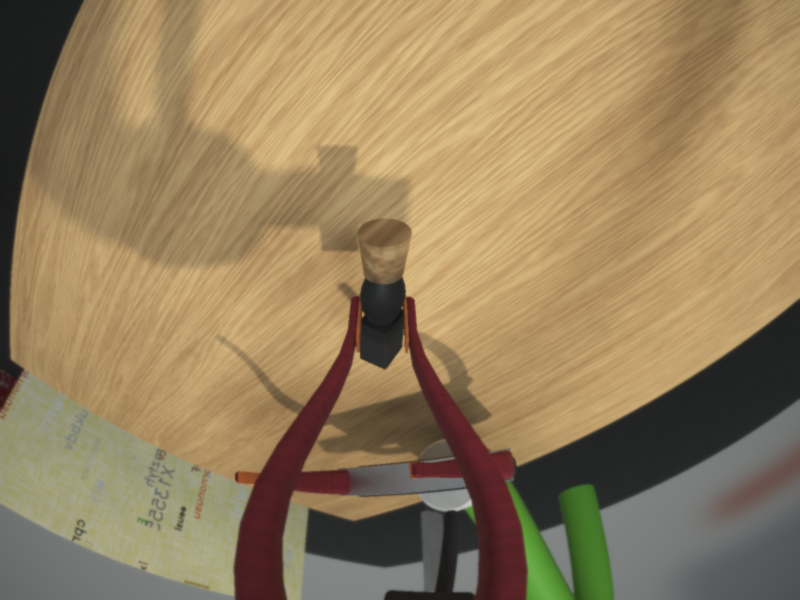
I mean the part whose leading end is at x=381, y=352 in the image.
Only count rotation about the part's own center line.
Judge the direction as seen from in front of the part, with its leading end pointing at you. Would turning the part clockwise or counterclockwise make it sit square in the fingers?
clockwise
